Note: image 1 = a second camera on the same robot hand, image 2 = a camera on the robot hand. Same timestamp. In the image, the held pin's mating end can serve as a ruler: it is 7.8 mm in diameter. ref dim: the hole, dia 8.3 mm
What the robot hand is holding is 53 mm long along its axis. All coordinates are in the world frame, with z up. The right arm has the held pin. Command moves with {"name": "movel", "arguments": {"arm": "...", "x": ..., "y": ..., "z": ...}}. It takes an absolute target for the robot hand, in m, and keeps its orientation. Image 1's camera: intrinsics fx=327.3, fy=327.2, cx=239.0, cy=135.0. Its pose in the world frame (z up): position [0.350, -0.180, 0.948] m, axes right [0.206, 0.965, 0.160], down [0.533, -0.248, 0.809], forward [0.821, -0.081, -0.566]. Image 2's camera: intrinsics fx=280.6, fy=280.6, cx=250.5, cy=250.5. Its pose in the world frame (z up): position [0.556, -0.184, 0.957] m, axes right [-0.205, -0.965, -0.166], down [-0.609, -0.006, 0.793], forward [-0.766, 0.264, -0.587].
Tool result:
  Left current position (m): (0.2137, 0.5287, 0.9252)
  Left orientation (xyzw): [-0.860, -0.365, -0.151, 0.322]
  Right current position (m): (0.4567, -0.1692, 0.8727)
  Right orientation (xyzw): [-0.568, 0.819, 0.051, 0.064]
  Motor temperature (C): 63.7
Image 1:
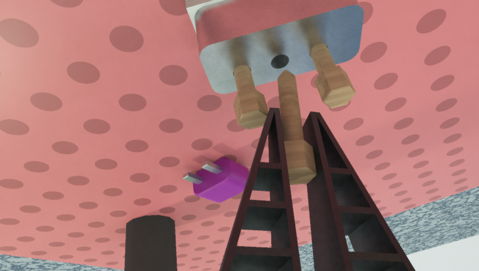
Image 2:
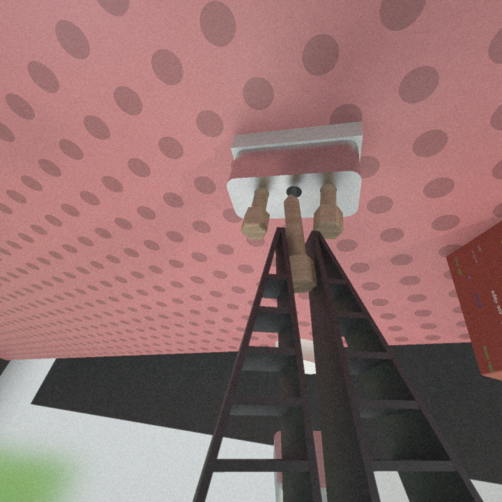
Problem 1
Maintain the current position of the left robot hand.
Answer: {"name": "movel", "arguments": {"arm": "left", "x": 0.2137, "y": 0.5287, "z": 0.9252}}
